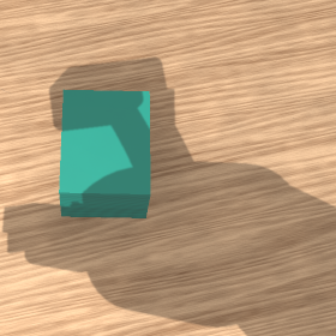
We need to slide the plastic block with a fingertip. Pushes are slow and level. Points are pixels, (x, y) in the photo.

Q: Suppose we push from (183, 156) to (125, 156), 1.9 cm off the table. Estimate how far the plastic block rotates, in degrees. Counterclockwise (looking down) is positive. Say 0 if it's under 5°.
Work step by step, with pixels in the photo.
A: In the photo, it goes mostly left.
The center of mass is at (105, 154).
The push's line passes through the center of mass.
Pushing left, through the center of mass, slides it with almost no turn.
Answer: 0
